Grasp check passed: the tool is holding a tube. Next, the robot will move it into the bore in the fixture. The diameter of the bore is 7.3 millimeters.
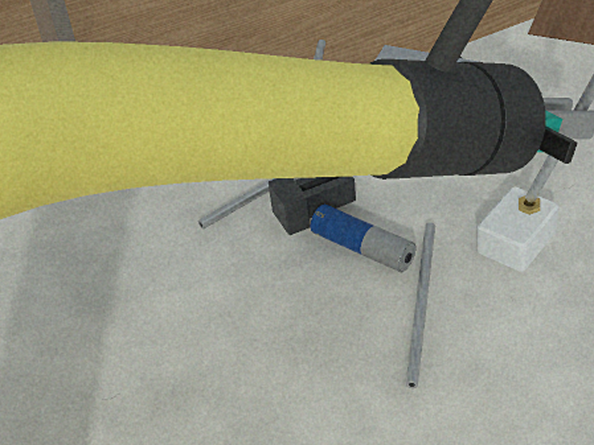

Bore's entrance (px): (529, 202)
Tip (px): (530, 197)
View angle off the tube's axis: 38°
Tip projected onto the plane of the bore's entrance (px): (530, 201)
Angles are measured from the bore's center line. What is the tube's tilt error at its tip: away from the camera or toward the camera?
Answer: The tip is off by 13° away from the camera.
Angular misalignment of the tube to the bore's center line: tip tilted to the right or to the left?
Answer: Left
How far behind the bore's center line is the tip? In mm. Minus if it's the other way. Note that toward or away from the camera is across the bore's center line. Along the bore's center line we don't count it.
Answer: 1.1
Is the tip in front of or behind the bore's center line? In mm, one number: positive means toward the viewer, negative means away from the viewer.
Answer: -1.1
